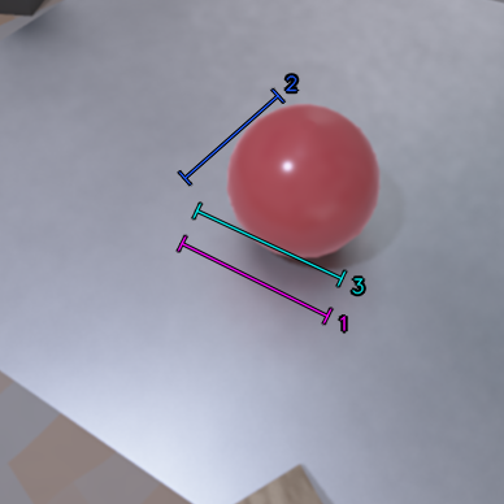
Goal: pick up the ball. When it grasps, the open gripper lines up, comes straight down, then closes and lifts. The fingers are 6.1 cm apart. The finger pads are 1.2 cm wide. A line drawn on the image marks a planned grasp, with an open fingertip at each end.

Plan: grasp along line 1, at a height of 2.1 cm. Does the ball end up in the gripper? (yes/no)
no
